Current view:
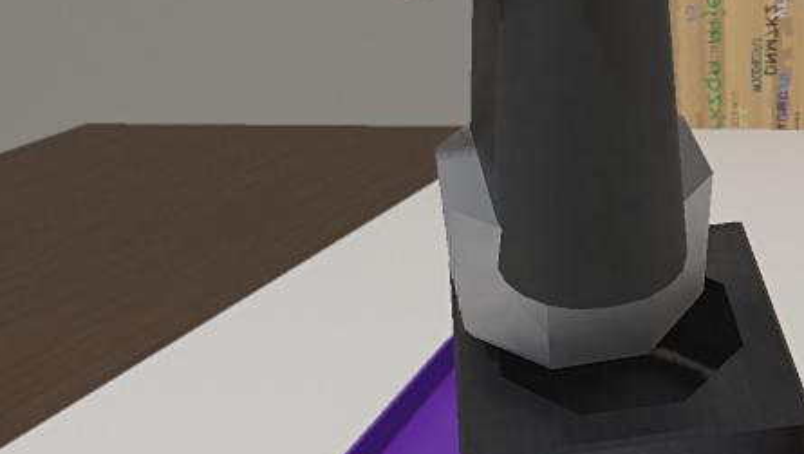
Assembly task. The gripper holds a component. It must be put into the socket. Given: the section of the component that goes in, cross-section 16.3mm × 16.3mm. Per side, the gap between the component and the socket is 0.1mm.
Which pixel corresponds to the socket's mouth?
[615, 328]
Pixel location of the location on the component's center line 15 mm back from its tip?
[569, 82]
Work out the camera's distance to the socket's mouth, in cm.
7.8 cm
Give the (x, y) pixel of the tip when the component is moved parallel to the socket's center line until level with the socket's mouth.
[577, 312]
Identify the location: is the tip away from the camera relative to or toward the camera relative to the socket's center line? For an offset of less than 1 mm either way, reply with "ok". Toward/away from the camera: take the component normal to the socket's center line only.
away
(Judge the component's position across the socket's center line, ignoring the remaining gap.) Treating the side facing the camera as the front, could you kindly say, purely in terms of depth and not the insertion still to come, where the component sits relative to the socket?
Behind it
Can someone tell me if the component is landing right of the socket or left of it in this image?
It's landing left of it.
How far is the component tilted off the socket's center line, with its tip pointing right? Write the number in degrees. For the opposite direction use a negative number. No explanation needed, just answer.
-3
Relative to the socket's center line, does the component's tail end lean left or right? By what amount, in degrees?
right, 3°
